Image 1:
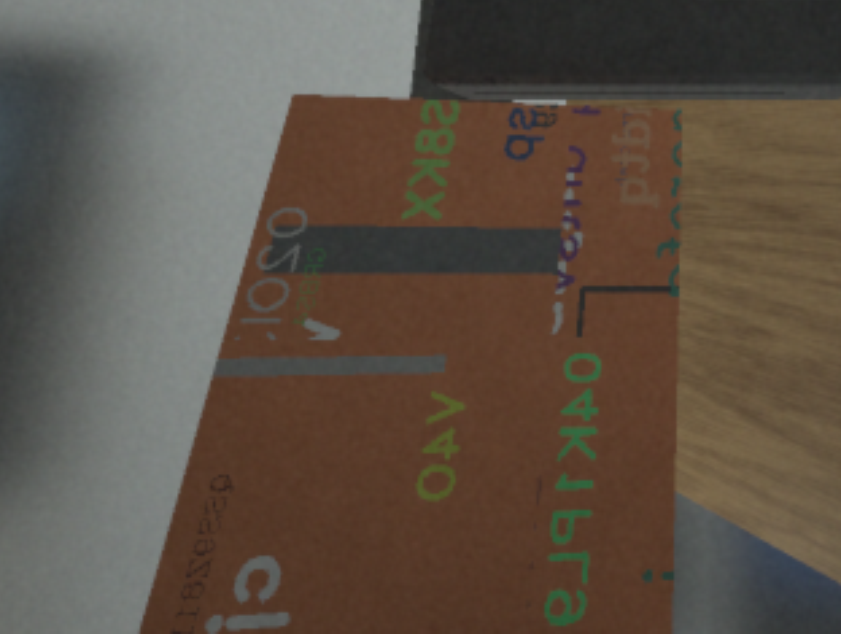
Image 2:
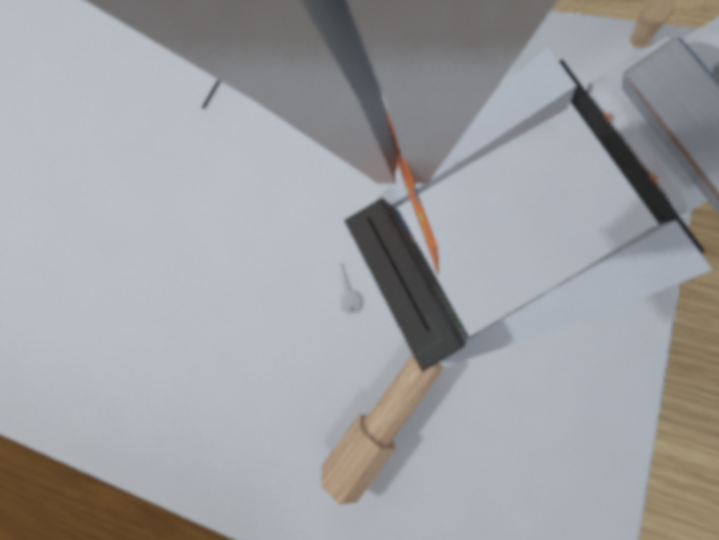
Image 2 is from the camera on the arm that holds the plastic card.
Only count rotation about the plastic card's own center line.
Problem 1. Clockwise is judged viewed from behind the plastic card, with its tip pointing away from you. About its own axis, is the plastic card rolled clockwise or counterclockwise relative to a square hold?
counterclockwise

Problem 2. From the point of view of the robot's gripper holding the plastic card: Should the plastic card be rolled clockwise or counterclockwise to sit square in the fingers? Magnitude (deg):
clockwise, 20.1°

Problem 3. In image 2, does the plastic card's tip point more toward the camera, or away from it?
away
